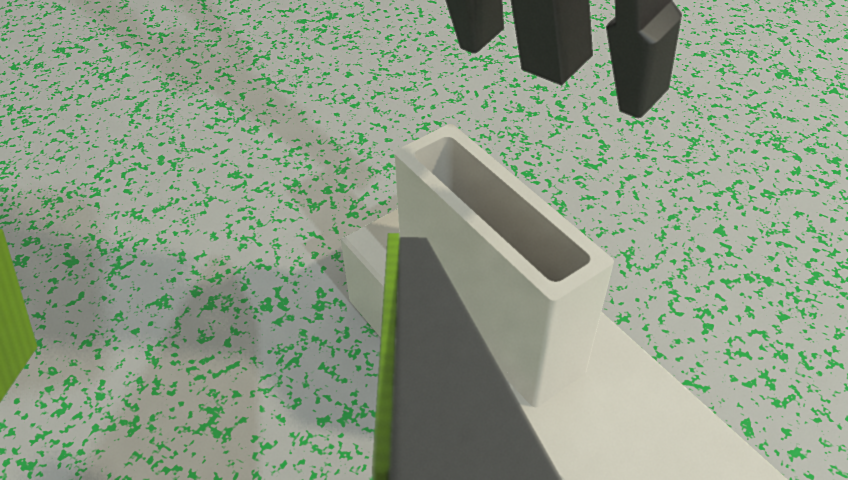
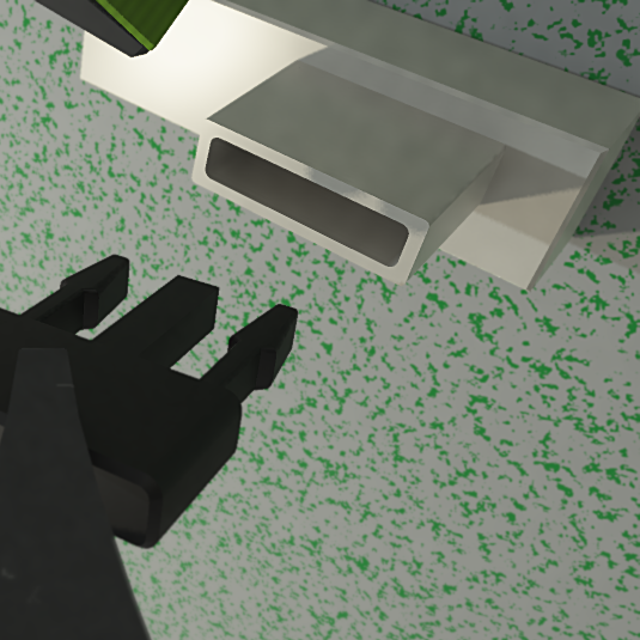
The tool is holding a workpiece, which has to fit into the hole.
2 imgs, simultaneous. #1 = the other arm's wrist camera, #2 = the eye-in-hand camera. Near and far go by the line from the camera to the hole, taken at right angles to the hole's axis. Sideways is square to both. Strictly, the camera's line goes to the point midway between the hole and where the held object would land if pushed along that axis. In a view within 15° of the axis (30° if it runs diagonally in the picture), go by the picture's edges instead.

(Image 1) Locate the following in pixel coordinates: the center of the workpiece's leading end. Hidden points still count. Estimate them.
(557, 65)

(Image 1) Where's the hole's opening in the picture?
(496, 203)

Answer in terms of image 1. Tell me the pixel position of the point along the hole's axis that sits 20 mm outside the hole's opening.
(504, 98)

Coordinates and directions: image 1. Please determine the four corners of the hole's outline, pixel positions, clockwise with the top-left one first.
(410, 153), (448, 134), (594, 259), (554, 285)

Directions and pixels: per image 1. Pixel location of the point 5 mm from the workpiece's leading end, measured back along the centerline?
(553, 35)

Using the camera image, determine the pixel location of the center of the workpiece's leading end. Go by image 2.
(197, 300)

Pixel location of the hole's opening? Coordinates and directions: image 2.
(300, 199)

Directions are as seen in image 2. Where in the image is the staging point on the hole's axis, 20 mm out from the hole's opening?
(229, 257)

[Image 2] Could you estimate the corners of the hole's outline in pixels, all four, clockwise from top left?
(212, 134), (411, 228), (394, 270), (203, 175)

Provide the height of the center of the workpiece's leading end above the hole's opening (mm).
23.2 mm

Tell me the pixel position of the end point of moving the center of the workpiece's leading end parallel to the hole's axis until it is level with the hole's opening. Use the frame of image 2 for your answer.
(278, 232)

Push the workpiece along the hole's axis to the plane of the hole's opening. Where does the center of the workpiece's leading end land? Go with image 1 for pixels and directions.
(541, 189)

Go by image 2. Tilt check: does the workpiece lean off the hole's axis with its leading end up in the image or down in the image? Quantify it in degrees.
Down, 1°

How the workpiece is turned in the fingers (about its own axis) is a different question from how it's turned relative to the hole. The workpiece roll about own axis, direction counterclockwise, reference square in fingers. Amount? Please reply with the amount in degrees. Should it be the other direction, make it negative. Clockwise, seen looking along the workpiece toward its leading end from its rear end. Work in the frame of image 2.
6

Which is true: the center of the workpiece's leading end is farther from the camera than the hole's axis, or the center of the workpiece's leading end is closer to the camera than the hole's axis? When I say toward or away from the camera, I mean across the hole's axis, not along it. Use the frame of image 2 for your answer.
Farther

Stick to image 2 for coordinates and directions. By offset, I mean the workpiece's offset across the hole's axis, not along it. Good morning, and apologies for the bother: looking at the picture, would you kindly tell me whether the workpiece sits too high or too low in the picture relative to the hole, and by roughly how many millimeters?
Too low, by 1.7 mm

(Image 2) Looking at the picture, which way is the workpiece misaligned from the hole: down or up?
Down

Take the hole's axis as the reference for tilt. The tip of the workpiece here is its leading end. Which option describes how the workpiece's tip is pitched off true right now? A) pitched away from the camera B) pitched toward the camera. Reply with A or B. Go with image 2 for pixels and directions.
A

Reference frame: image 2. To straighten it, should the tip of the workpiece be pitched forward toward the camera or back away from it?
The tip should be pitched forward toward the camera.

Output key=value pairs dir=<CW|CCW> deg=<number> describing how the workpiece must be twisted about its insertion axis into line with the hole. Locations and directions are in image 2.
dir=CW deg=10

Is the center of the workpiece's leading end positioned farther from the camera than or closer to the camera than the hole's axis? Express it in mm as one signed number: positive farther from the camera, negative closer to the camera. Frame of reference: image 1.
3.9
